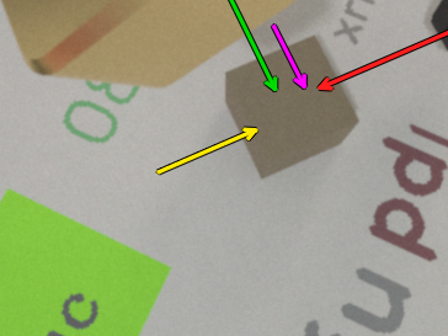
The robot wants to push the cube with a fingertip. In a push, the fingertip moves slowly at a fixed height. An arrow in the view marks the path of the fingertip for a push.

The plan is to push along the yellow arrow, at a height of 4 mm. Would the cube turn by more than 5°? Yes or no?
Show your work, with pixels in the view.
The push goes from [158, 172] to [255, 130].
In the view, it goes mostly right.
The center of mass is at [286, 110]. Projected to the push's height, it's at [283, 119].
The push's line passes through the center of mass.
Pushing right, through the center of mass, slides it with almost no turn.
Answer: No
